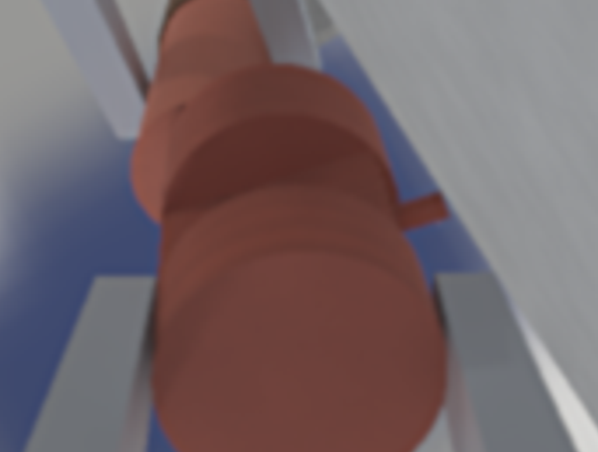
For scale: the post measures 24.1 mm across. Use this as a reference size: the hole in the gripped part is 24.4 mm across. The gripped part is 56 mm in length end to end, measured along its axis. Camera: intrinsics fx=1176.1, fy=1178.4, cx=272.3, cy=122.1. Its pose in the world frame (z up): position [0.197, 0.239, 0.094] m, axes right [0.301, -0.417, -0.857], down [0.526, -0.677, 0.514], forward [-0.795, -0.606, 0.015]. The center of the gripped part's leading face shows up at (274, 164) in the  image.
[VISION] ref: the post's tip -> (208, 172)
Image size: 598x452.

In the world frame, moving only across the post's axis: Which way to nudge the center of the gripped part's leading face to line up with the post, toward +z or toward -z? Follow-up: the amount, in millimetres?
10 mm +z
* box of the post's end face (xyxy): [130, 100, 285, 240]
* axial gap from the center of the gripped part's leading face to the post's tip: 1 mm
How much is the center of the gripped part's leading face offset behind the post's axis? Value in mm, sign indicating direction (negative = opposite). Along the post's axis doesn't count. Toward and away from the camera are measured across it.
-3
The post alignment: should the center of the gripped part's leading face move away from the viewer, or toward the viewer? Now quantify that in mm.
3 mm away
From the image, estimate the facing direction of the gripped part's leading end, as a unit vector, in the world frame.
[-0.95, -0.27, -0.15]
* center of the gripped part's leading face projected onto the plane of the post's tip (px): (274, 161)
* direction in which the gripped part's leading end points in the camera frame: [-0.05, -0.40, 0.92]
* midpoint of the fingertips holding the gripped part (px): (295, 303)
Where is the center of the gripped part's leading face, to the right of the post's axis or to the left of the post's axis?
right
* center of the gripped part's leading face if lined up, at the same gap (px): (208, 175)
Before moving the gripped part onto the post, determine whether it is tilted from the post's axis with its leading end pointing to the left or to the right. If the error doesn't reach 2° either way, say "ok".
left
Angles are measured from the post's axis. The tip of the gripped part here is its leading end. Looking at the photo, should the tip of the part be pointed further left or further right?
It should be pointed further right.
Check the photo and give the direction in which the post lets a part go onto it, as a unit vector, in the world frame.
[-0.94, -0.29, -0.19]
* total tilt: 3°
